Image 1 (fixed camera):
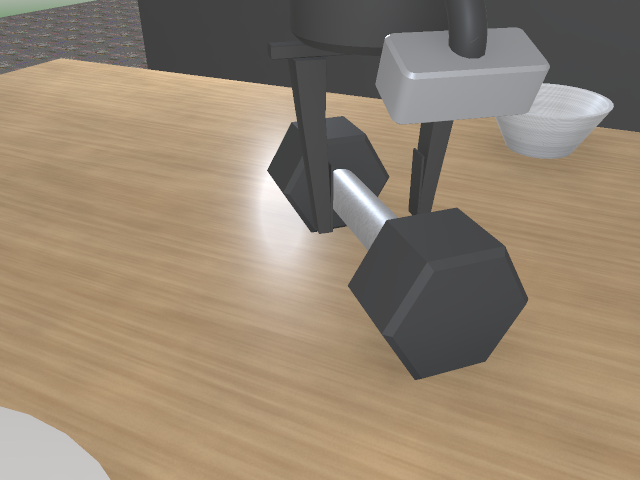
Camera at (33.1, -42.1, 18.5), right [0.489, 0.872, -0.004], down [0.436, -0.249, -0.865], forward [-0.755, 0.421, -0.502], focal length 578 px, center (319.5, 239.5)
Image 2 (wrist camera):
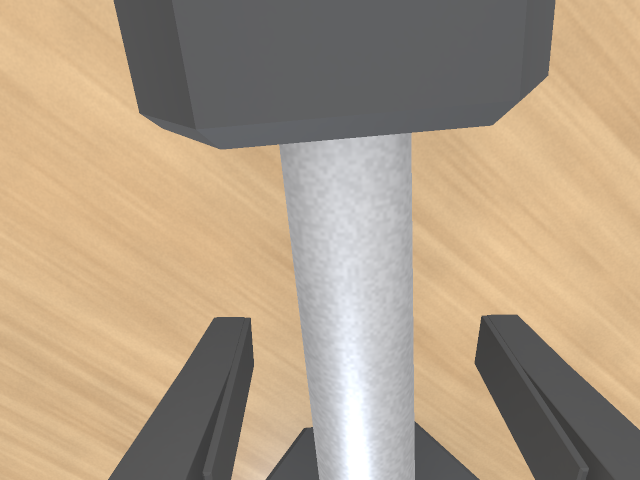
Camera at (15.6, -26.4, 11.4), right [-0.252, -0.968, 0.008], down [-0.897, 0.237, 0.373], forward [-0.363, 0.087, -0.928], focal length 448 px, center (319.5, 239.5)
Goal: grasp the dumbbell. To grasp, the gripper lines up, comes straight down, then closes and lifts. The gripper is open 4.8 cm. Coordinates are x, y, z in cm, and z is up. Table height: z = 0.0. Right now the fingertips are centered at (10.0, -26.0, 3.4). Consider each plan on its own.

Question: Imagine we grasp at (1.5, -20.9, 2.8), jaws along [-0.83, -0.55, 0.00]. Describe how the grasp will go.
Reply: It slips out as the fingers close.

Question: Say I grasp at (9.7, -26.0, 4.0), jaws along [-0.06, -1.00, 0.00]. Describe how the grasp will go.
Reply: It slips out of the fingers as they lift.
